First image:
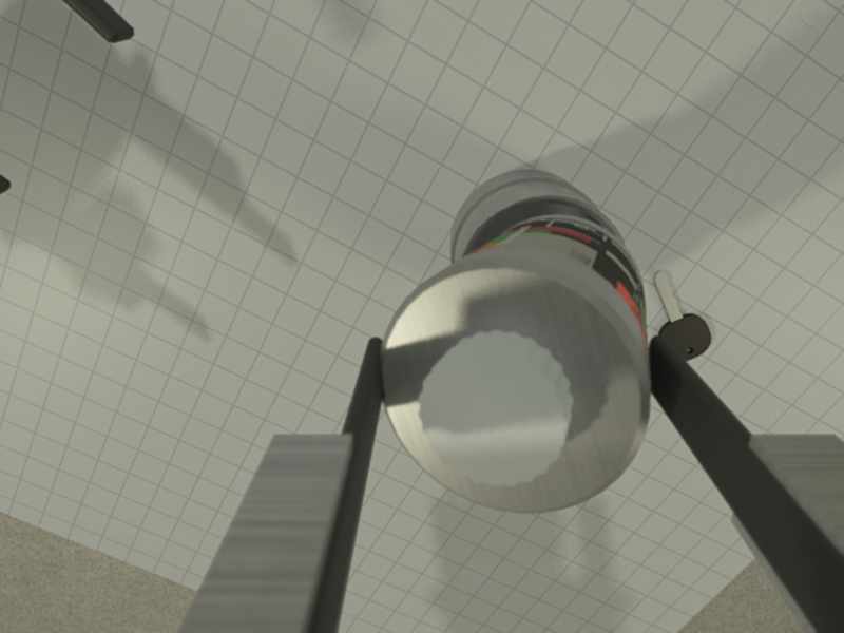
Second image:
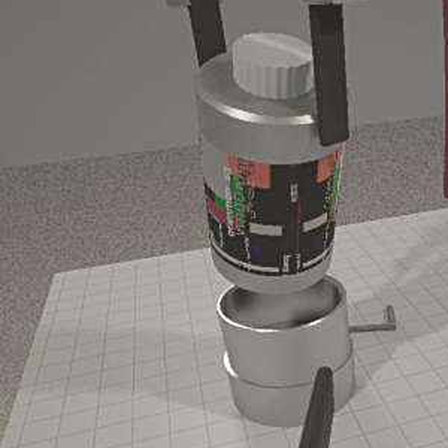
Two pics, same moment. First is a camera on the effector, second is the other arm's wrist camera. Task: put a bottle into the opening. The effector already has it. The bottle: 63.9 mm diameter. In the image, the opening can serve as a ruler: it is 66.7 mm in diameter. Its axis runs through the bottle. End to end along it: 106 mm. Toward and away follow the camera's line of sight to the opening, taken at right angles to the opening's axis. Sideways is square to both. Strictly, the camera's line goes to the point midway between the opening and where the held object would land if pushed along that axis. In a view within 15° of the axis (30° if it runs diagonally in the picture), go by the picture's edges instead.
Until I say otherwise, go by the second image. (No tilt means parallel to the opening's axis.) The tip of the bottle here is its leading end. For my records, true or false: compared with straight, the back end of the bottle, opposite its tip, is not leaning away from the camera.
True
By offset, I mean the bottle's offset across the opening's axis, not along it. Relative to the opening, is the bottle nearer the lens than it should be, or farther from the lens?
Nearer
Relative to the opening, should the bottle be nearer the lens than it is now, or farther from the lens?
Farther
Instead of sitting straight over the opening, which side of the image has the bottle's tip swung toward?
Left
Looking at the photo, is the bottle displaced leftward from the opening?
Yes
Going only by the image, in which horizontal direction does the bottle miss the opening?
Leftward
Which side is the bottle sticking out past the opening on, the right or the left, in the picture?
left
